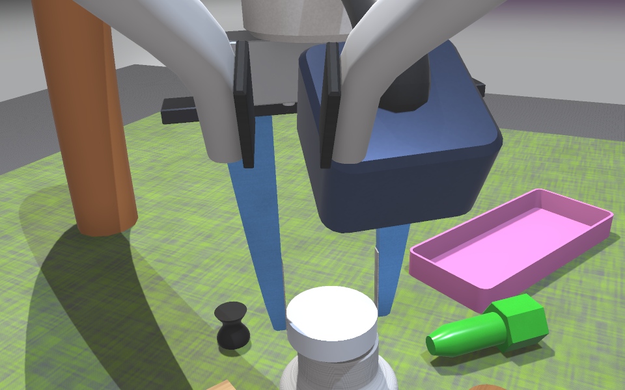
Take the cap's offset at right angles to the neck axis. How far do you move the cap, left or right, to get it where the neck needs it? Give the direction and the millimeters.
3.0 mm right

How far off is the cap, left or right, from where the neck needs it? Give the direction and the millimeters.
3.0 mm left
